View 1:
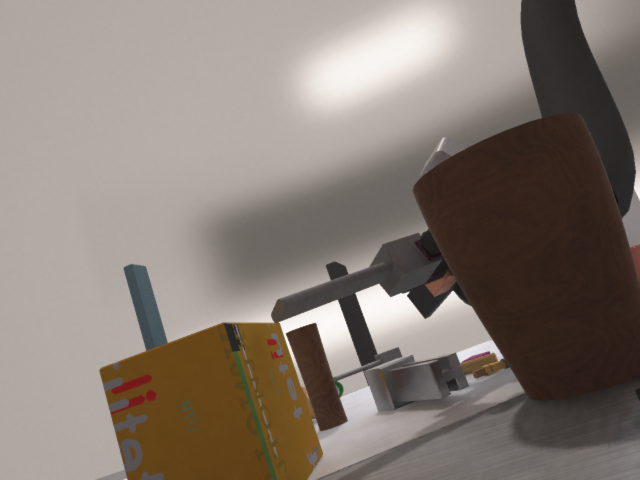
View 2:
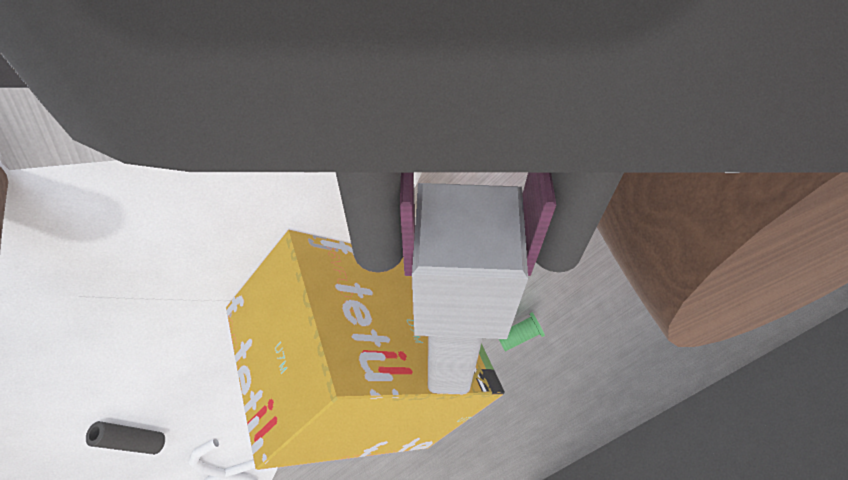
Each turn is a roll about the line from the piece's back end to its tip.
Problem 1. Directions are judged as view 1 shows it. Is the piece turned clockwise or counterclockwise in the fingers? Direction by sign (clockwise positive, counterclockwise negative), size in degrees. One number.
-3
